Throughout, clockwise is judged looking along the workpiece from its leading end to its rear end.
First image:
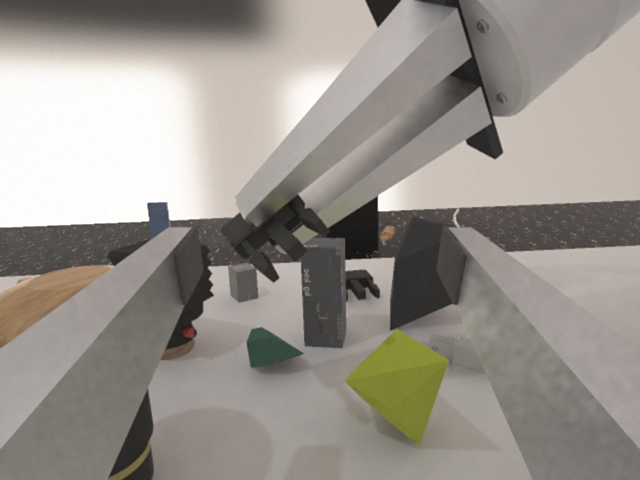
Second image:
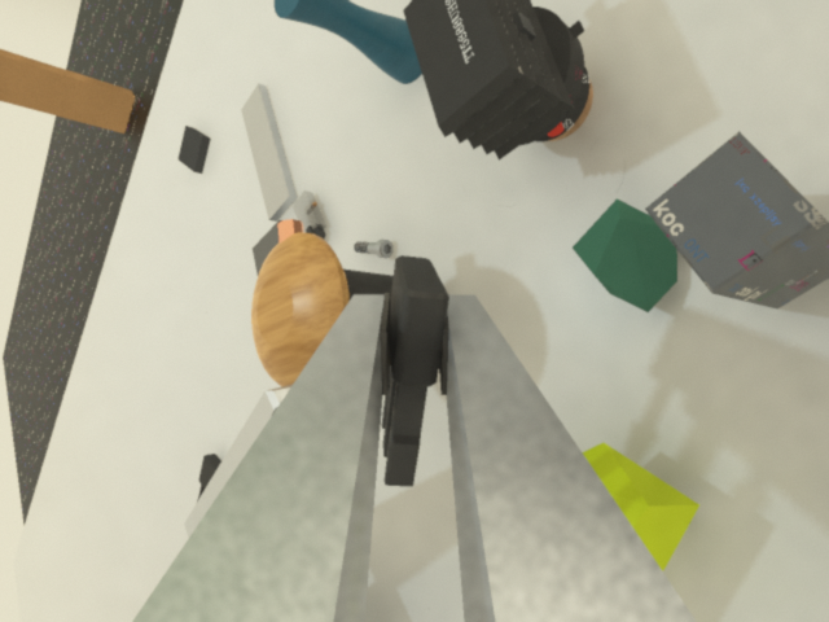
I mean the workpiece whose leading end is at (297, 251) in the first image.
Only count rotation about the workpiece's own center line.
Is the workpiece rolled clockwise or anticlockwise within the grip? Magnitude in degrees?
clockwise, 5 degrees
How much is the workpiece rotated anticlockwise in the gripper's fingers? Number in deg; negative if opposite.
-5
